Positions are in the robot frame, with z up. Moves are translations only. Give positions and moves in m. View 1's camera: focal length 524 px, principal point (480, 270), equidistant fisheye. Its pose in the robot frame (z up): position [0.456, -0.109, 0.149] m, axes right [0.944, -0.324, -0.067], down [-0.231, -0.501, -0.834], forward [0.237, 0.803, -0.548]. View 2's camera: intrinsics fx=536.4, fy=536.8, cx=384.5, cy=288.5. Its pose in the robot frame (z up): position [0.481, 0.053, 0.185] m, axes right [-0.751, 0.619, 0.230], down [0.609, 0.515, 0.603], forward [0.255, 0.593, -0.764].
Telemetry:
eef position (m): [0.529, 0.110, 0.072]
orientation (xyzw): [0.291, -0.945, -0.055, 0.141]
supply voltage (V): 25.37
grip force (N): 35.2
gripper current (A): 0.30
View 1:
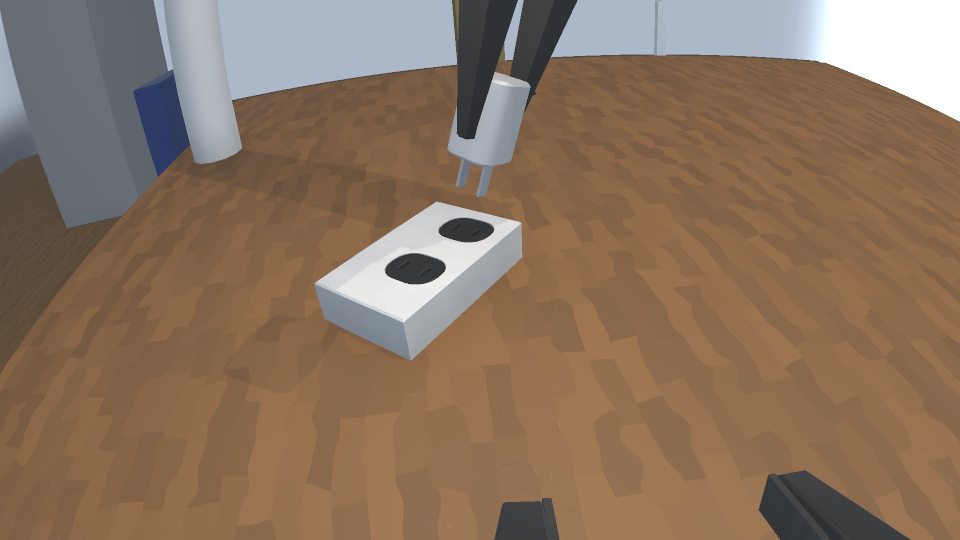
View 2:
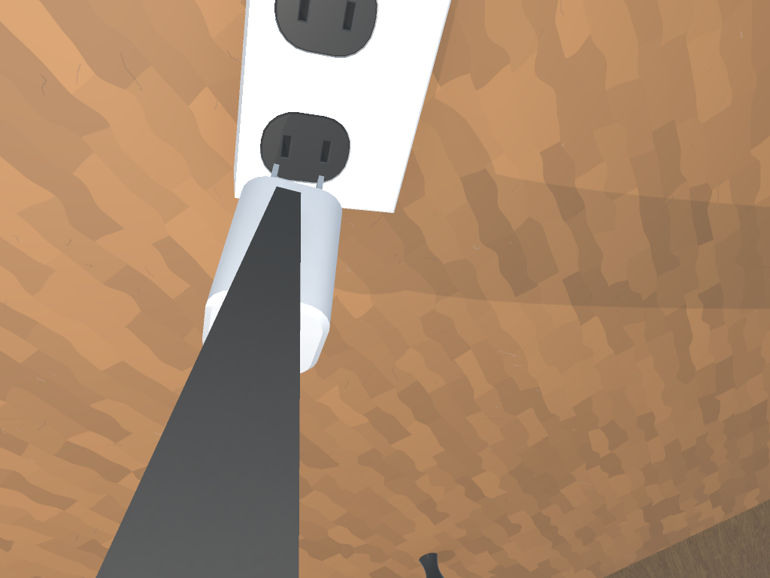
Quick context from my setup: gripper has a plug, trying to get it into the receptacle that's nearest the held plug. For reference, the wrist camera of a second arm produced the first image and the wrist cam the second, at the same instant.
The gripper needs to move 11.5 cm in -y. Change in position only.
[0.000, -0.115, 0.000]
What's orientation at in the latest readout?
[0.291, -0.945, -0.055, 0.141]
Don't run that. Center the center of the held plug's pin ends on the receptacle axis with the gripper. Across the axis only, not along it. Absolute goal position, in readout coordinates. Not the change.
[0.526, 0.114, 0.072]
